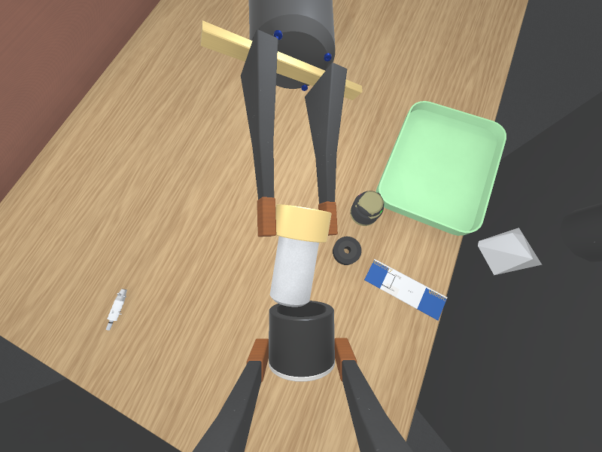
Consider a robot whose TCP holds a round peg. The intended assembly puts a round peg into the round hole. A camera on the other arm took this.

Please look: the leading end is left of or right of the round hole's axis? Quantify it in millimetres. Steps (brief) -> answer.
Leading end at (289, 299), round hole at (301, 308)
Gap along the axis ≈ 3.1 mm
Pushed straight in, it lands at (289, 304)
Its miss has a component of 12.1 px left
Scale that way ≈ 1.68 px/mm
Offset = 12.1 / 1.68 = 7.2 mm
Answer: Left, 7.2 mm

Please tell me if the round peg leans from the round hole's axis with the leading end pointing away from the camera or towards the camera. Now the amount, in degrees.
Away, 6 deg

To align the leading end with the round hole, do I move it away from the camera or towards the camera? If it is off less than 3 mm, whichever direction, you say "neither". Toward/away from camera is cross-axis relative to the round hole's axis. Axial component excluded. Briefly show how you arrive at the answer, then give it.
Leading end at (289, 299), round hole at (301, 308)
Gap along the axis ≈ 3.1 mm
Pushed straight in, it lands at (289, 304)
Its miss has a component of 3.8 px away from the camera
Scale that way ≈ 0.49 px/mm
Offset = 3.8 / 0.49 = 7.8 mm
Answer: Towards
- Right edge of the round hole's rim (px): (326, 308)
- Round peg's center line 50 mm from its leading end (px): (302, 219)
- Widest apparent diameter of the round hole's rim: 51 px
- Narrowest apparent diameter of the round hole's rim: 15 px
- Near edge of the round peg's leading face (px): (288, 306)
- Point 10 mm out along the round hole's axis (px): (301, 290)
